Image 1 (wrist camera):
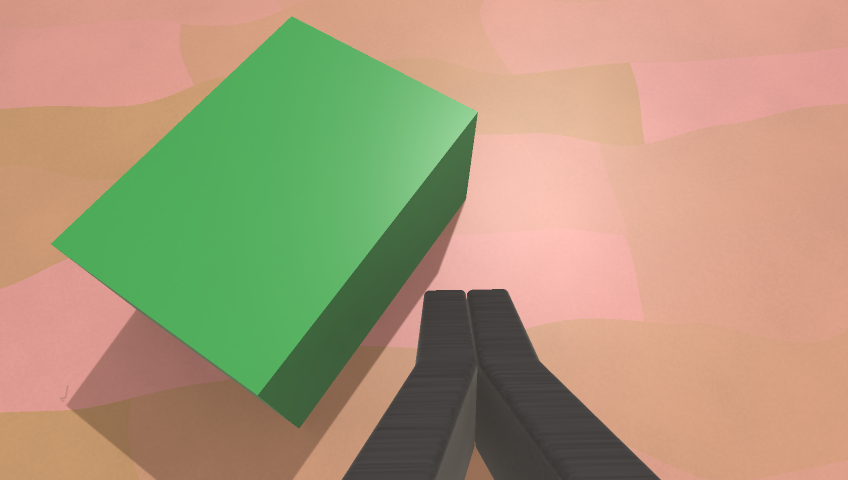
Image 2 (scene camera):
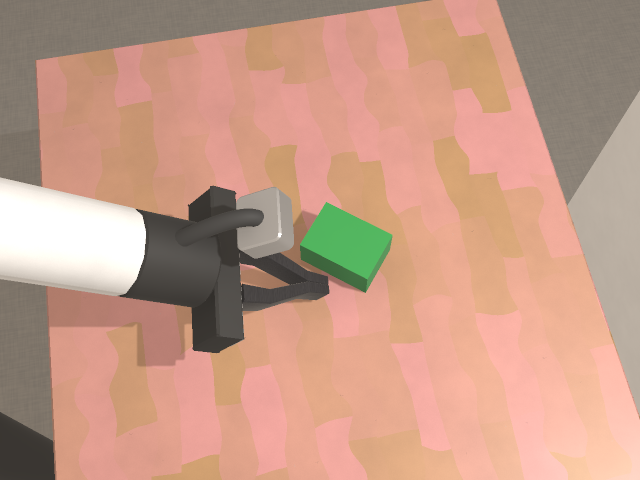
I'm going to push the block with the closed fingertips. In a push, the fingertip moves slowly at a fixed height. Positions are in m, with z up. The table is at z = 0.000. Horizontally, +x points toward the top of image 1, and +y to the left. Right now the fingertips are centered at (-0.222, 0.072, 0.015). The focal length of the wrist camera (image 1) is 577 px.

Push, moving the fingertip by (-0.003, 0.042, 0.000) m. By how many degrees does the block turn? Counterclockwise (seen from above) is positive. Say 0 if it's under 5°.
-30

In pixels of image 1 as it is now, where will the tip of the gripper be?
(265, 343)

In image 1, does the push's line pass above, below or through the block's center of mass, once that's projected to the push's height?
Below it
